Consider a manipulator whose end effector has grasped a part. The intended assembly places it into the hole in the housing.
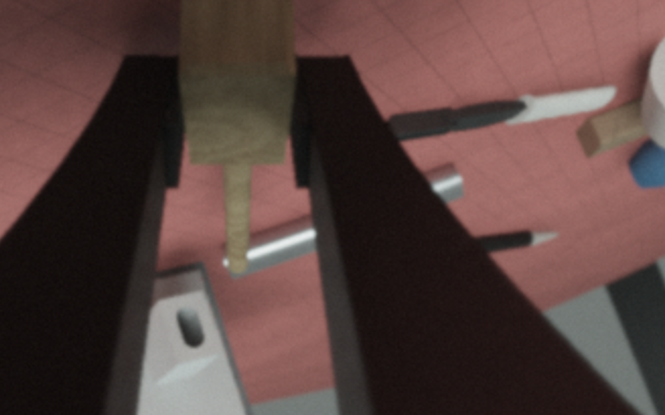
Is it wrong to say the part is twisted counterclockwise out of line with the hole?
Yes

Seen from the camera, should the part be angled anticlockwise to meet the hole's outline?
Yes

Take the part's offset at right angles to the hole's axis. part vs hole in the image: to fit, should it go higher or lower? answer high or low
low

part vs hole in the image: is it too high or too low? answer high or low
high

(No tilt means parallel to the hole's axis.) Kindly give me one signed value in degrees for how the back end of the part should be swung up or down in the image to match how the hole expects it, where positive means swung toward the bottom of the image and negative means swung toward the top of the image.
-2°

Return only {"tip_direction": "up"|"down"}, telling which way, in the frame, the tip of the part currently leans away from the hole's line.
{"tip_direction": "up"}

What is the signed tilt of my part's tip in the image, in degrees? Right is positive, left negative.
14°

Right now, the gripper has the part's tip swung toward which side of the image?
Right

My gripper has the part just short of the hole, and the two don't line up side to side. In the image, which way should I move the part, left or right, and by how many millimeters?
Left, 4 mm
